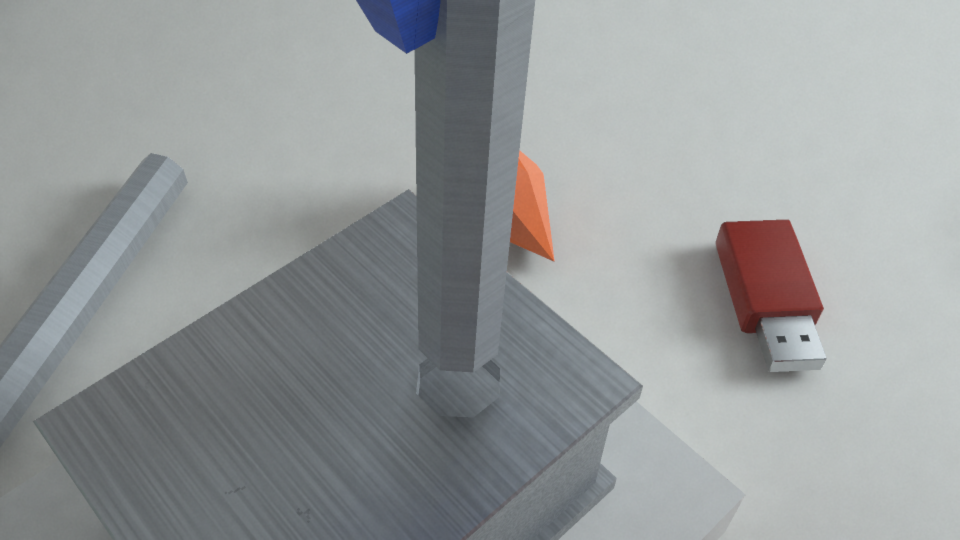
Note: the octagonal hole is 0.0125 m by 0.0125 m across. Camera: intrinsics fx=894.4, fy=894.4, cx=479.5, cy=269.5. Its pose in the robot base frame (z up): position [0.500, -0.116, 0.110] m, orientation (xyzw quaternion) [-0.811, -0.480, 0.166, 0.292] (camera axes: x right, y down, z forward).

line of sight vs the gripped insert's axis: 35.4 degrees
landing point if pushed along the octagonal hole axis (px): (459, 367)
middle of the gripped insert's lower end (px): (459, 339)
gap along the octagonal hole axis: 7.4 mm
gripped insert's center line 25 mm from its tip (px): (464, 224)
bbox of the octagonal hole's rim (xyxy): [416, 346, 500, 417]

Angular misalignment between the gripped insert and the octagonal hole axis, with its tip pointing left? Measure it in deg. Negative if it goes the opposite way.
2.0

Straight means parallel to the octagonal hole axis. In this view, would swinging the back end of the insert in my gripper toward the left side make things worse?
No

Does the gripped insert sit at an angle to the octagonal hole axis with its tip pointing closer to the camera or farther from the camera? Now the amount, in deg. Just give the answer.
0.6 degrees closer
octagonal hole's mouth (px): (458, 380)
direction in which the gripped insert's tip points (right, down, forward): [-0.04, 0.64, 0.77]

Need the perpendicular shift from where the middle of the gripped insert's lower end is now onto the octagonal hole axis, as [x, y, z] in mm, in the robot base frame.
[2.1, -1.3, 0.0]

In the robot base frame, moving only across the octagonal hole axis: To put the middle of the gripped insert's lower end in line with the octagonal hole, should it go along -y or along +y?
-y
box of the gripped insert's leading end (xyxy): [419, 307, 498, 373]
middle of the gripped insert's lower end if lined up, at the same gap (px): (458, 353)

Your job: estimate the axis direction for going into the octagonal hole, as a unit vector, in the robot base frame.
[0.00, 0.00, -1.00]

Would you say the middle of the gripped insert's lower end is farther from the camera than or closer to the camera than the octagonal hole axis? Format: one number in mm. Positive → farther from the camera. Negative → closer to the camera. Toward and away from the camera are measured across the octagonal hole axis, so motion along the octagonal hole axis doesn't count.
2.4

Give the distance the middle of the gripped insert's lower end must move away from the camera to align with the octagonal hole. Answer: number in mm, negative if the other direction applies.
-2.4

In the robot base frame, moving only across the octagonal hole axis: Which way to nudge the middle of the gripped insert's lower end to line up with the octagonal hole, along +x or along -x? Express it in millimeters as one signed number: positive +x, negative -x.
2.1
